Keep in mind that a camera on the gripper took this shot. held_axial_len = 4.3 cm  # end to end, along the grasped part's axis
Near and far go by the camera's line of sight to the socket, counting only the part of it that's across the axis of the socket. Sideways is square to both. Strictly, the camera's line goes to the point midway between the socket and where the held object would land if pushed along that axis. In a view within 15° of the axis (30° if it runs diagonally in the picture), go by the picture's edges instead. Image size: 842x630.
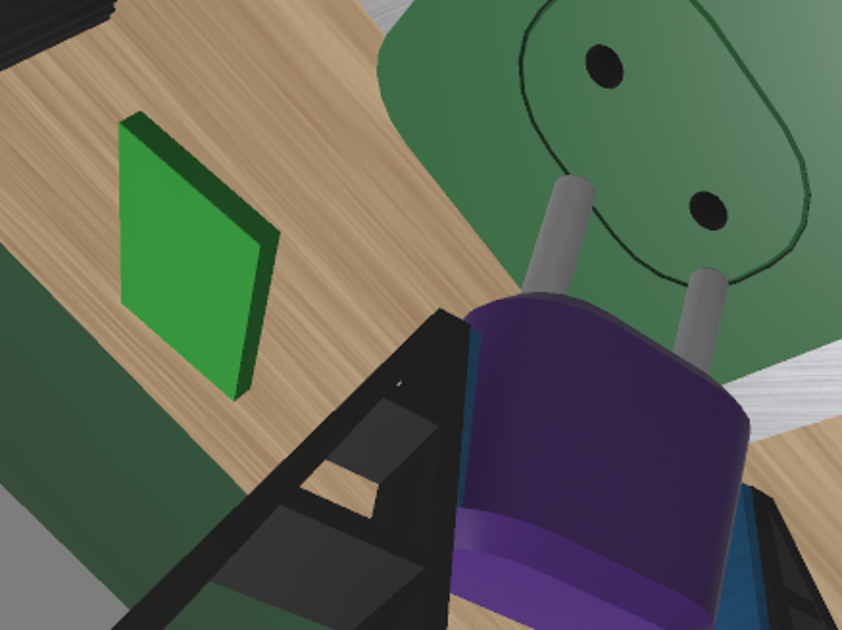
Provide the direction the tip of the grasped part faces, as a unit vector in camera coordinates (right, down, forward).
[0.23, -0.87, 0.44]

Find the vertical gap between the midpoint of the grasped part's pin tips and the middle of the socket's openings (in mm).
7 mm

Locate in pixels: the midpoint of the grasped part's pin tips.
(645, 233)

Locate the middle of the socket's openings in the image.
(657, 140)

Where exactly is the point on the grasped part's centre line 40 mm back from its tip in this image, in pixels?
(556, 577)

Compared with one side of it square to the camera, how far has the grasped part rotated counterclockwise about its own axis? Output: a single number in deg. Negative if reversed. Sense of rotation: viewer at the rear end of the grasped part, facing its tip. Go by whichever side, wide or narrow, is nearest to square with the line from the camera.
-30

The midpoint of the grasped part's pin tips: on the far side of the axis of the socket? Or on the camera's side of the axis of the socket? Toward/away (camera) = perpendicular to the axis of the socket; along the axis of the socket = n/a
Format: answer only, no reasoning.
Far side

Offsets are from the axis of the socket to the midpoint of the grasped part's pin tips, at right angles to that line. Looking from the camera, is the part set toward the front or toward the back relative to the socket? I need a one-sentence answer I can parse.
It is set toward the back.

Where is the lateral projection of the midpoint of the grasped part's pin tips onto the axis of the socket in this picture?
(621, 171)

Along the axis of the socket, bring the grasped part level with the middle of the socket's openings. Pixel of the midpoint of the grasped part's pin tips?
(679, 200)
